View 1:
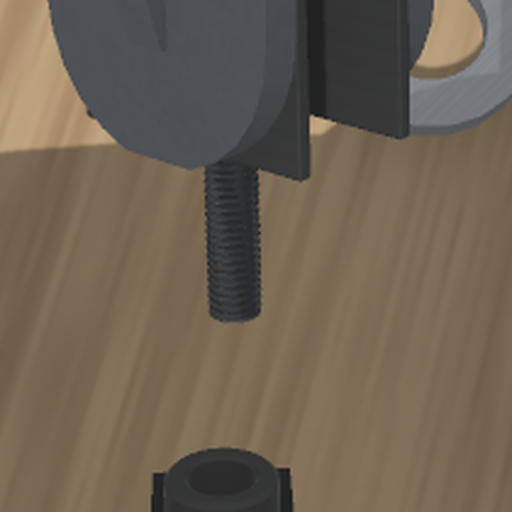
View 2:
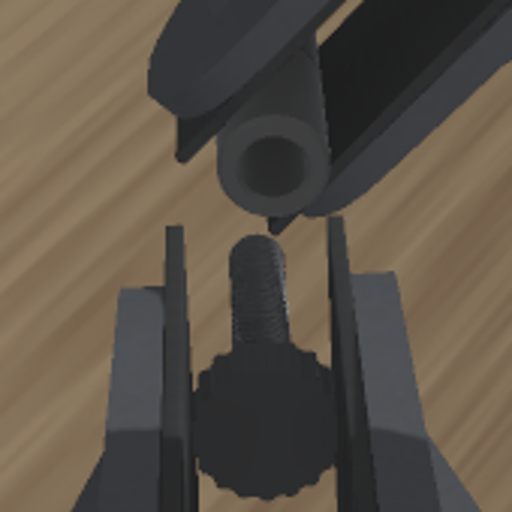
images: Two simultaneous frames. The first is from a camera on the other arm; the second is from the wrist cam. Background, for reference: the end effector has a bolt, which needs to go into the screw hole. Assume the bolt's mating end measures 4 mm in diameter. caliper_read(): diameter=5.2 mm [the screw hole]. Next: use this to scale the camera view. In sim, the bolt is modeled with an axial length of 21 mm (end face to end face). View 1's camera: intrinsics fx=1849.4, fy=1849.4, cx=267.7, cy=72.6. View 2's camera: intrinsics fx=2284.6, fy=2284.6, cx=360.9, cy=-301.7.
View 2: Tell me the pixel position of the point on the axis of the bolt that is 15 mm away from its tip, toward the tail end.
(263, 379)
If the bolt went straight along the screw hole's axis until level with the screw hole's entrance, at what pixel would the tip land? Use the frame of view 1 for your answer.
(238, 467)
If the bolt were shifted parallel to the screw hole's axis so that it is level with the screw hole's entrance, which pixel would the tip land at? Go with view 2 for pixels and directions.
(252, 167)
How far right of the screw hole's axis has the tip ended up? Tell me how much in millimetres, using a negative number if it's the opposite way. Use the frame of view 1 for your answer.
1
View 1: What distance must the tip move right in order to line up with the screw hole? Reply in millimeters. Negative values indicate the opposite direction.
-1
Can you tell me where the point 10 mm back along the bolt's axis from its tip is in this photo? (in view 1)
(231, 185)
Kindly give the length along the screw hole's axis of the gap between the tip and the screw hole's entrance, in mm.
13
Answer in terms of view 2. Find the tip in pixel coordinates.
(256, 257)
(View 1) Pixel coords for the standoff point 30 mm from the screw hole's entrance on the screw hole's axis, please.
(211, 97)
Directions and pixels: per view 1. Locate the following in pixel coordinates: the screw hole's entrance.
(221, 474)
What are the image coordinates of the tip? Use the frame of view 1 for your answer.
(235, 312)
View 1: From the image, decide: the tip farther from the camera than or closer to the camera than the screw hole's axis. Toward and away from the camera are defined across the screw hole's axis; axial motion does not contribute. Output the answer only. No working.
Farther
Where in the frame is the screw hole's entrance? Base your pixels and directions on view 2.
(273, 168)
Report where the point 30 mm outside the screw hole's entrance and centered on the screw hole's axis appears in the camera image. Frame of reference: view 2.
(288, 400)
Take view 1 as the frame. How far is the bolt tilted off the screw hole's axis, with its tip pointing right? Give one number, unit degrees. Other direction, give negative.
0
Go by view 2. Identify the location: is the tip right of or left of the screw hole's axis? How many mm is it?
2 mm left
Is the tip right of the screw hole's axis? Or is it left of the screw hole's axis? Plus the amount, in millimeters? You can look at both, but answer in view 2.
2 mm left
